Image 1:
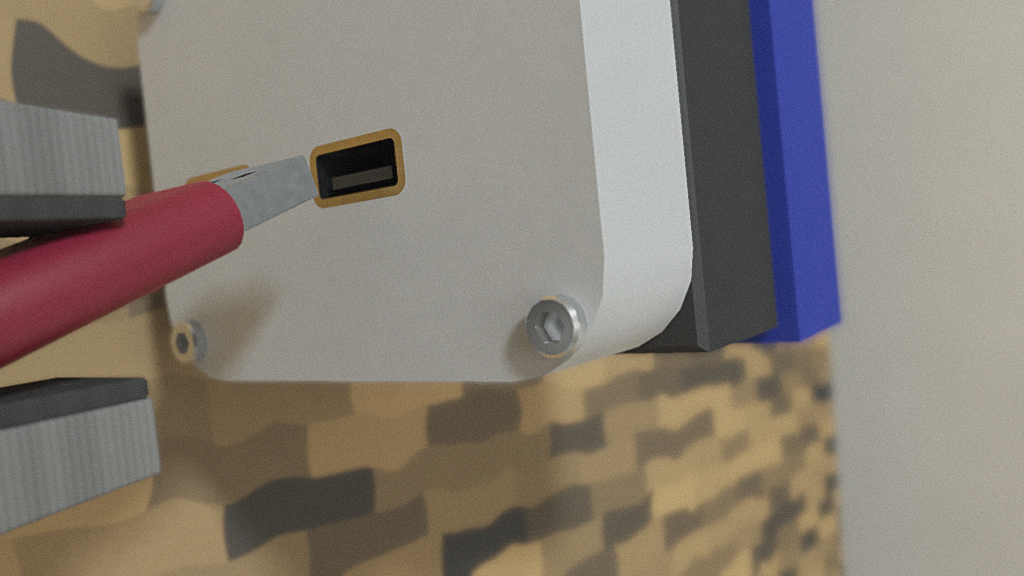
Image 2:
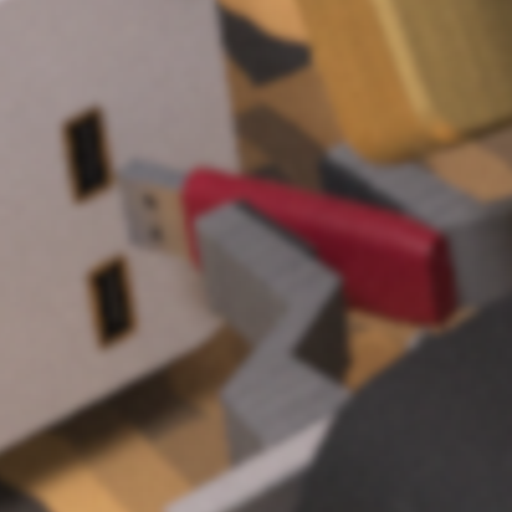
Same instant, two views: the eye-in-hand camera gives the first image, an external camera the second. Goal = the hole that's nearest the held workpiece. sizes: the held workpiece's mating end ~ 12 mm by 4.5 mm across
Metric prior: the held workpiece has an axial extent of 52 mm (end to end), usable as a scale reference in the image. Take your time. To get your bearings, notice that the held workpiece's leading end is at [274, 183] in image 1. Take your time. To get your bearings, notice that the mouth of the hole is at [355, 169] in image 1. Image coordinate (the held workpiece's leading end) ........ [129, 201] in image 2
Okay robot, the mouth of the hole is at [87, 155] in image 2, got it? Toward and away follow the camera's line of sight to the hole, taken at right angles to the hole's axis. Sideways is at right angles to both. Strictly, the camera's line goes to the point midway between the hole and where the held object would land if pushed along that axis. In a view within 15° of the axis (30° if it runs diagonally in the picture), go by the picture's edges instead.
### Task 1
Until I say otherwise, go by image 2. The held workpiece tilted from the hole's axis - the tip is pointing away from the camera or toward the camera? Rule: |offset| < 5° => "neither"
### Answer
toward
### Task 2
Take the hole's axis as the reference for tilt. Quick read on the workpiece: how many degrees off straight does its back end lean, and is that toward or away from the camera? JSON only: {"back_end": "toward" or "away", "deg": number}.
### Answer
{"back_end": "away", "deg": 10}
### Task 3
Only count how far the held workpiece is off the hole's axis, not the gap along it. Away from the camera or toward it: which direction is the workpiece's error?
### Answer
Away from the camera.
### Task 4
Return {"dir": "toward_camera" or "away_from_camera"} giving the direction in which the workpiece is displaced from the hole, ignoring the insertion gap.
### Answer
{"dir": "away_from_camera"}
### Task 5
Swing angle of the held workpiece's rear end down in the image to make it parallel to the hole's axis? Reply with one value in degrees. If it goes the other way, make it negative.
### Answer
18
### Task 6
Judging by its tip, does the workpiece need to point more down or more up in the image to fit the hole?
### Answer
up
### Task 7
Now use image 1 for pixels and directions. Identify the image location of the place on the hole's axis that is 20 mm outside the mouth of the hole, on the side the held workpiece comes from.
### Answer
[197, 161]
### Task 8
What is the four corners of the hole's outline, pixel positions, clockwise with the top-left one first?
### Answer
[315, 155], [394, 136], [399, 185], [319, 200]
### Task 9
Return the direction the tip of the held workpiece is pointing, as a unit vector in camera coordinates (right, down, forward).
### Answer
[0.47, -0.41, 0.78]
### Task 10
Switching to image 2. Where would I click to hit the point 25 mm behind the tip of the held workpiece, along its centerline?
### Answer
[276, 238]
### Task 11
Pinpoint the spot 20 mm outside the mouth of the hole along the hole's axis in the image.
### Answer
[168, 213]
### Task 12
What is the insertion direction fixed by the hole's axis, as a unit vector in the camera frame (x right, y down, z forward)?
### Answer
[-0.63, -0.38, 0.67]
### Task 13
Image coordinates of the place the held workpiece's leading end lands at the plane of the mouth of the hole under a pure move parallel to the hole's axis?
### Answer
[98, 178]
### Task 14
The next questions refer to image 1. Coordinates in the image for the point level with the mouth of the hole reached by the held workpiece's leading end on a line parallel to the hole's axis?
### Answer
[329, 184]
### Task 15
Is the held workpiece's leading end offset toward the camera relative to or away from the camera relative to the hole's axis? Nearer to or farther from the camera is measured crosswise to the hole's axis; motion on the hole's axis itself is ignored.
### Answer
away
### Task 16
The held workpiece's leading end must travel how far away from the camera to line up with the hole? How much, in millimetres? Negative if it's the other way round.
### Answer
-4
